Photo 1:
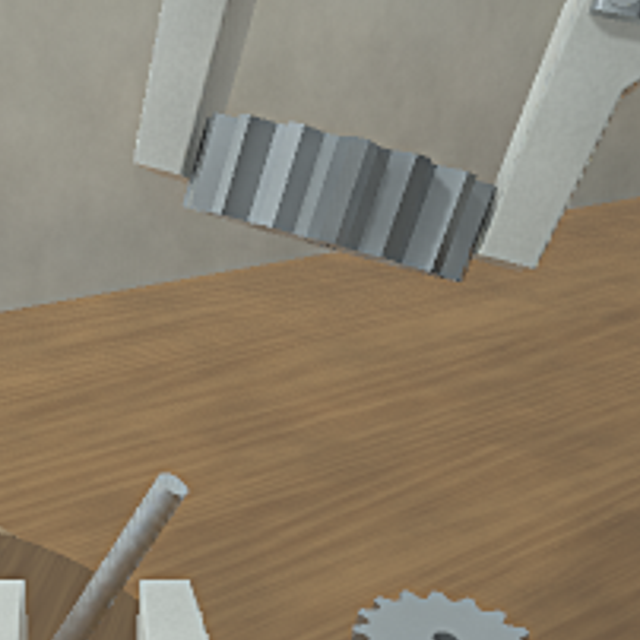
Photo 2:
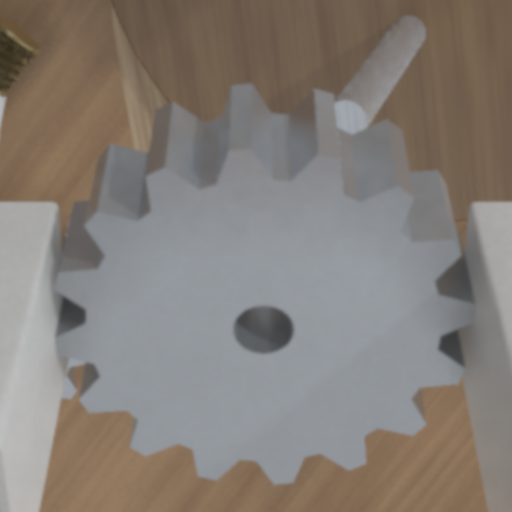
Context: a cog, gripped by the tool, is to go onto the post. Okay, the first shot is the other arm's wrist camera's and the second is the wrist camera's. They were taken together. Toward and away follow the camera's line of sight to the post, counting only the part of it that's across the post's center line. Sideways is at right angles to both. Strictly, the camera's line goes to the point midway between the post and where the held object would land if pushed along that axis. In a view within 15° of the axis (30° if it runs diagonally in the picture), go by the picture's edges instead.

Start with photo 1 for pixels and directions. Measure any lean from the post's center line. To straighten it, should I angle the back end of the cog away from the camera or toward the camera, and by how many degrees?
Toward the camera, 11 degrees
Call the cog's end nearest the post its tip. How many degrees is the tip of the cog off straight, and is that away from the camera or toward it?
11°, toward the camera
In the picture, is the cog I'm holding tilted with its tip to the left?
No
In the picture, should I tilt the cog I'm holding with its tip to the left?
Yes
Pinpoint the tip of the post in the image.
(173, 484)
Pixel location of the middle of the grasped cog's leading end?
(319, 243)
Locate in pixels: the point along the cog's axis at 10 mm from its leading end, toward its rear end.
(339, 183)
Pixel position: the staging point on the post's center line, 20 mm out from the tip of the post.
(225, 404)
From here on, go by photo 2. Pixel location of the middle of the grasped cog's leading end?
(263, 256)
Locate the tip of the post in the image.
(346, 120)
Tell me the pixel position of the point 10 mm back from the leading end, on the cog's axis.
(263, 306)
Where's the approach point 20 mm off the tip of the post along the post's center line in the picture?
(315, 164)
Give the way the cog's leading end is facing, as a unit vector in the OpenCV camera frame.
[0.00, -0.51, 0.86]
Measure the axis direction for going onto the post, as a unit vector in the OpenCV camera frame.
[0.28, -0.33, 0.90]
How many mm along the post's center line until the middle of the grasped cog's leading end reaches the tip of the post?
53 mm
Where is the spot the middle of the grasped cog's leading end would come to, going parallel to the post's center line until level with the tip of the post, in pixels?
(357, 119)
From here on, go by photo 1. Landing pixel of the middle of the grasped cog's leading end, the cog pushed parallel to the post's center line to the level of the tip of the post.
(165, 479)
